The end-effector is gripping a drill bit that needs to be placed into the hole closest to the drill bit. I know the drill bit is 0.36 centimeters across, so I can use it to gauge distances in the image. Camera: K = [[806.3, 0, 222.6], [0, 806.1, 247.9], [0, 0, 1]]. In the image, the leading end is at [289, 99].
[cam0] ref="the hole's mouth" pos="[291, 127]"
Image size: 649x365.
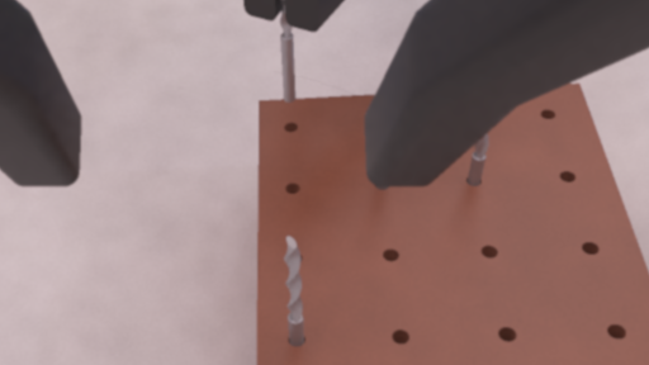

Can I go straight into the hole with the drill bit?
Yes. It's lined up and straight, so guide it straight in.
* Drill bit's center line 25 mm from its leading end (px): [286, 27]
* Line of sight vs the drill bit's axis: 49°

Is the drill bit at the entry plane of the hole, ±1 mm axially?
No
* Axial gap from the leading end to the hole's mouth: 11.1 mm
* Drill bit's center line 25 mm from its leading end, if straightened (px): [286, 27]
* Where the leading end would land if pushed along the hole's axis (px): [291, 127]
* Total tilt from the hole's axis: 0°
